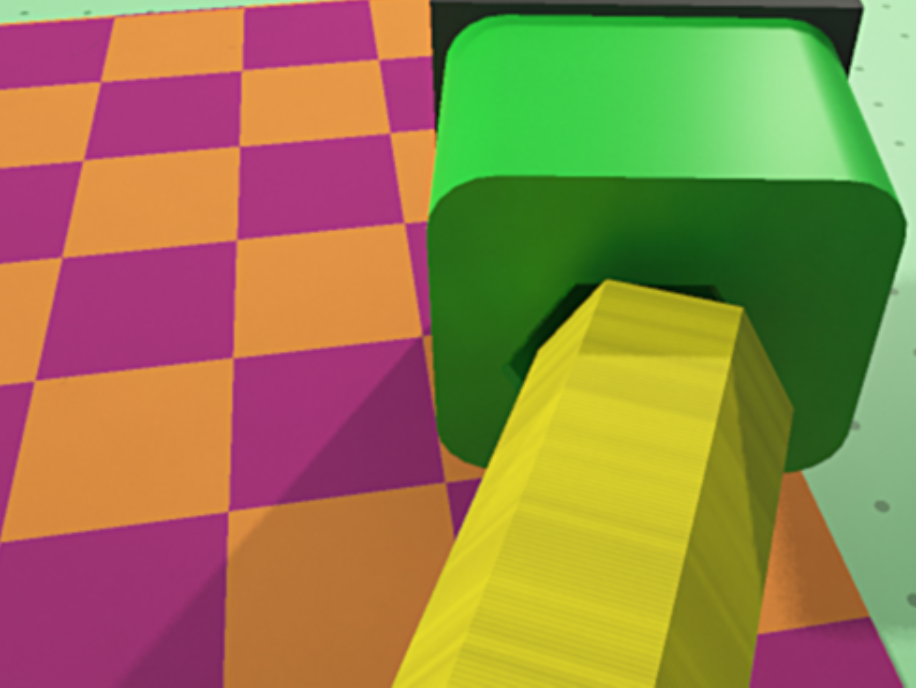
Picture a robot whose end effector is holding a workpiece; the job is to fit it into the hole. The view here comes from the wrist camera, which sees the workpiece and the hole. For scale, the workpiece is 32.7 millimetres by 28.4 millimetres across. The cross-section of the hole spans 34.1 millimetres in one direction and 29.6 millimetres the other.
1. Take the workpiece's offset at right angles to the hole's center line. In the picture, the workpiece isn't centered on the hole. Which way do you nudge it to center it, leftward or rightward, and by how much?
Leftward, 4 mm
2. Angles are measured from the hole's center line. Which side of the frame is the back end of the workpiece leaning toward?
Left
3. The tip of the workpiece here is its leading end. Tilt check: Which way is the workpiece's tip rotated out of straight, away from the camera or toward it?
The tip is rotated 4° away from the camera.
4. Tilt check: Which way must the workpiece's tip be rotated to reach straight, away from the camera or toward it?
The tip must be rotated 4° toward the camera.
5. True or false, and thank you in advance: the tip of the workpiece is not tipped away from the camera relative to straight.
False
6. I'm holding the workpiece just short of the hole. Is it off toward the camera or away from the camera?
It's off toward the camera.
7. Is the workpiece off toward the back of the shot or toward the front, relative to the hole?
Toward the front
